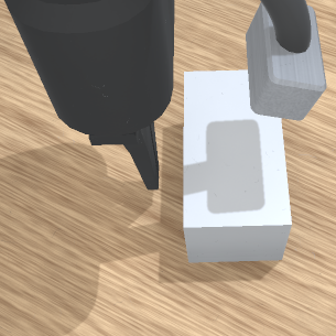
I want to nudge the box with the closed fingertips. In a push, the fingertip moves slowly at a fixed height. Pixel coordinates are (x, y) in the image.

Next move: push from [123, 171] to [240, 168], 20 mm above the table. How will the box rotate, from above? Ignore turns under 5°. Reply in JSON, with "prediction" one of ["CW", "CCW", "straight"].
{"prediction": "straight"}

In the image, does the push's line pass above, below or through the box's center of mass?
Through it

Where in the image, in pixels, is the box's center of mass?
[232, 165]

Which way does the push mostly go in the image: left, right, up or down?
right
